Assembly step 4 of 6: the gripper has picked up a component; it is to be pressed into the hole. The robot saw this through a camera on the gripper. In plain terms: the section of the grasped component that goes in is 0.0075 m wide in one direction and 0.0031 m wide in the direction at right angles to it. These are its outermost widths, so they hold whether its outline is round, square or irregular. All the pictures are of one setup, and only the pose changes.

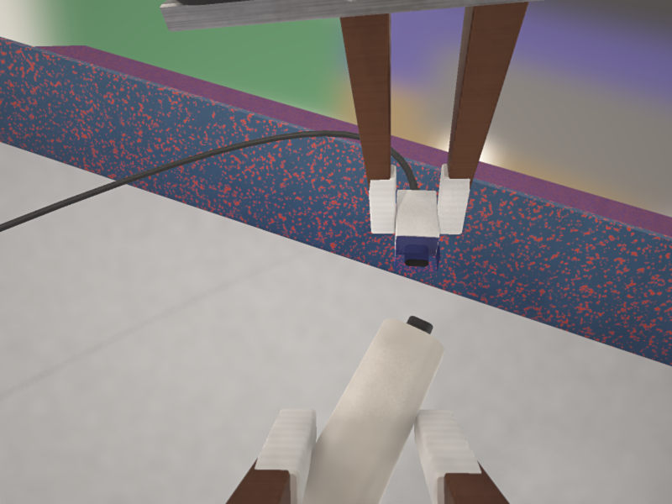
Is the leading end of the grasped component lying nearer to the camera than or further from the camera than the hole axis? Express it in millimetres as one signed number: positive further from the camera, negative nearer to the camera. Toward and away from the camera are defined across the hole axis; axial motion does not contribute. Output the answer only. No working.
-7
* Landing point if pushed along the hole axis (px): (419, 249)
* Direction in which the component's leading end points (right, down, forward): [0.50, -0.70, 0.51]
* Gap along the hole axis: 28 mm

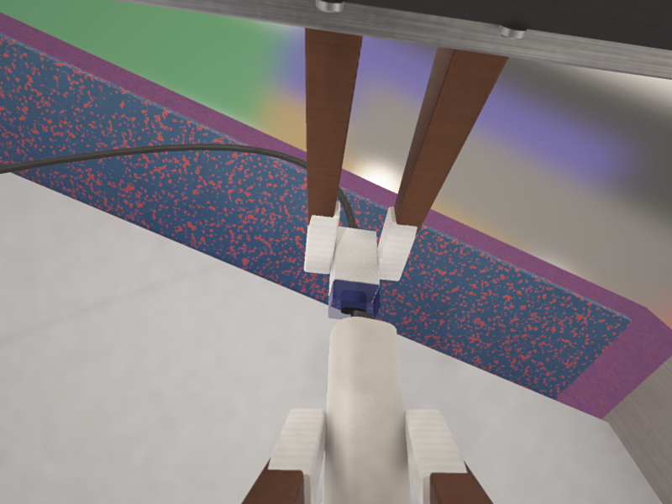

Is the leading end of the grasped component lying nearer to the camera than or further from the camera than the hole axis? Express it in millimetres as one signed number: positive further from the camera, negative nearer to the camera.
-3
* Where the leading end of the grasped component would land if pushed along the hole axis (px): (362, 306)
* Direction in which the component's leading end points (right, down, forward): [0.03, -0.74, 0.68]
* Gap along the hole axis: 3 mm

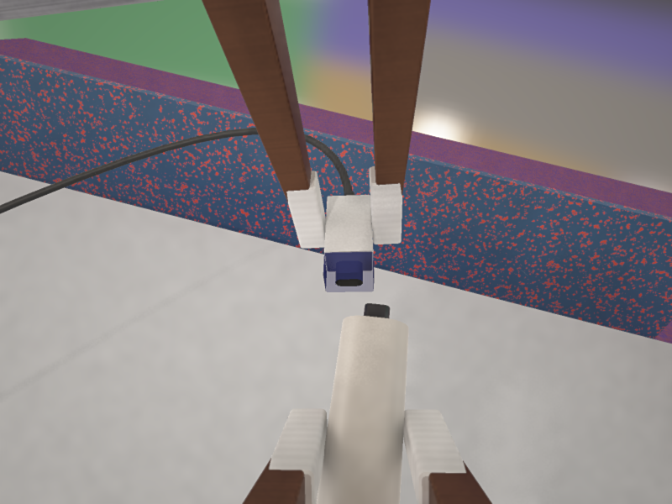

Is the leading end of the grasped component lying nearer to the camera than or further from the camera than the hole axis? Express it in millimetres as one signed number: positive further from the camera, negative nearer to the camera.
0
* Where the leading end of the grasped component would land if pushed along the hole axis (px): (376, 282)
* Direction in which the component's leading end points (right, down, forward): [0.15, -0.85, 0.51]
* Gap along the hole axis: 8 mm

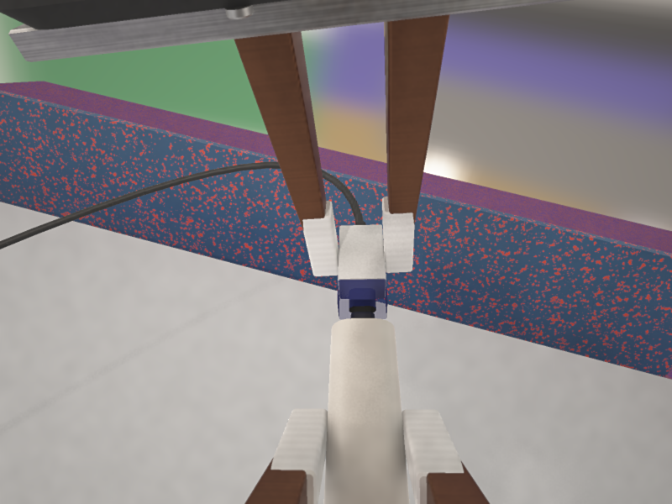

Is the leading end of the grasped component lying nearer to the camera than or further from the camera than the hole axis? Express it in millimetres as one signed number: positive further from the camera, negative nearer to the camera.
0
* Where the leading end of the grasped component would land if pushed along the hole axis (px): (362, 309)
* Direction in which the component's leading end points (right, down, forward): [0.03, -0.74, 0.68]
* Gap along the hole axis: 2 mm

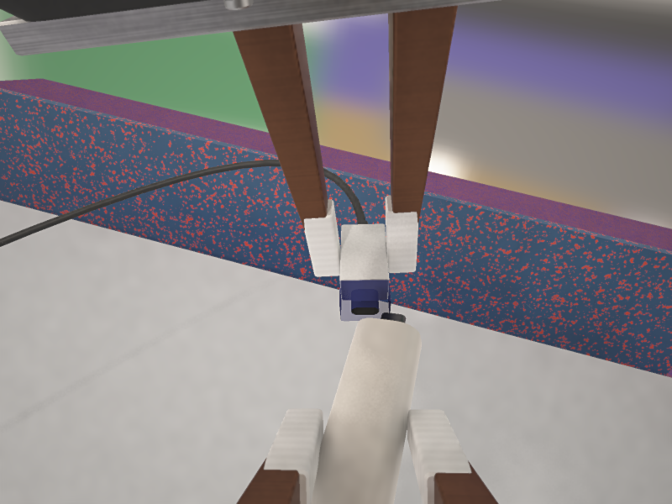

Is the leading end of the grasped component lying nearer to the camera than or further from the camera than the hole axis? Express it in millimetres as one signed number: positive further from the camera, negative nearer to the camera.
+2
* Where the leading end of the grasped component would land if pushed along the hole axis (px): (393, 312)
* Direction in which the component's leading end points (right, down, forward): [0.29, -0.73, 0.61]
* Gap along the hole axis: 1 mm

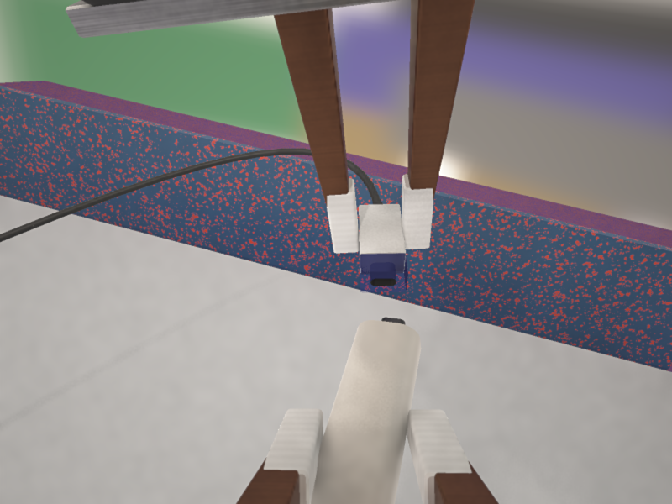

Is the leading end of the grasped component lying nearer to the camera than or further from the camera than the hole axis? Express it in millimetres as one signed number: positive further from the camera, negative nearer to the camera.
+3
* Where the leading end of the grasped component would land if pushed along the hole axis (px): (390, 288)
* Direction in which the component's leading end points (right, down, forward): [0.30, -0.67, 0.68]
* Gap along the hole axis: 13 mm

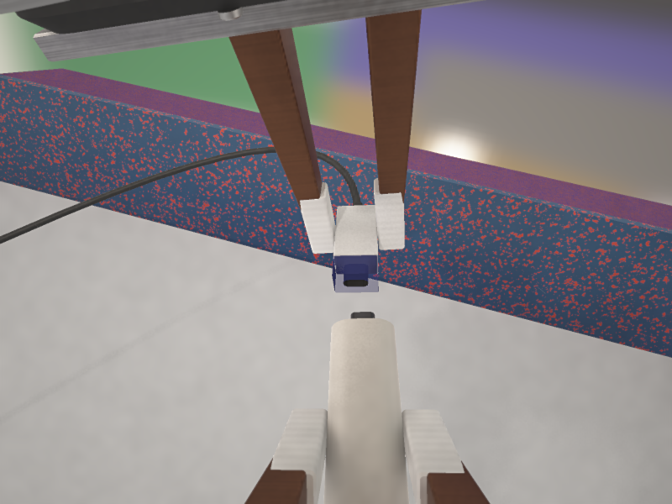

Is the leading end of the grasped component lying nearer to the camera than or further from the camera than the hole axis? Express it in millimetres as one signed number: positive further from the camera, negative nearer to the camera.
-3
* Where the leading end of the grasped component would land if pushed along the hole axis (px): (363, 278)
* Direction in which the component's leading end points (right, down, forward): [0.03, -0.74, 0.68]
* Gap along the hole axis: 14 mm
